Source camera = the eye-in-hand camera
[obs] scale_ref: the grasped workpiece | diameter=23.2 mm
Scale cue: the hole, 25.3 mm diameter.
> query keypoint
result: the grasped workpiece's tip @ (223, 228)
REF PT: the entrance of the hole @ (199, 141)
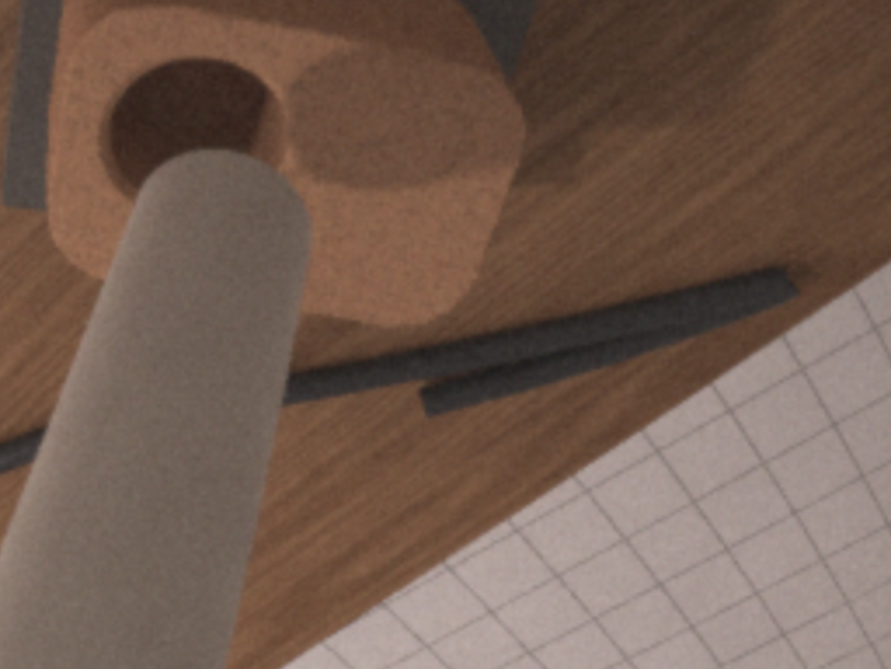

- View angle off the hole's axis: 29°

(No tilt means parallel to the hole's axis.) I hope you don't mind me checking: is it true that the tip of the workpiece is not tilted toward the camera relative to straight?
Yes

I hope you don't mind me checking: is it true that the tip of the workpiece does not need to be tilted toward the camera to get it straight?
No

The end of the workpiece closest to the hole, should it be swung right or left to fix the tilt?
It should be swung left.

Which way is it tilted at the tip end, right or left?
right
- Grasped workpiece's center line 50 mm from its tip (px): (156, 458)
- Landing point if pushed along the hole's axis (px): (209, 150)

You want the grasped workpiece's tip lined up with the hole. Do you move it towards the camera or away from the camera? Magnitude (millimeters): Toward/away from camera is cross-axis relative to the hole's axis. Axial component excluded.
Towards, 1.7 mm

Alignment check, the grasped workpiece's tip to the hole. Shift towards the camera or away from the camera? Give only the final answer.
Towards
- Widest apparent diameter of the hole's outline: 180 px
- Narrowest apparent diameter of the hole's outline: 153 px
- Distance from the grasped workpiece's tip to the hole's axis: 2.1 mm
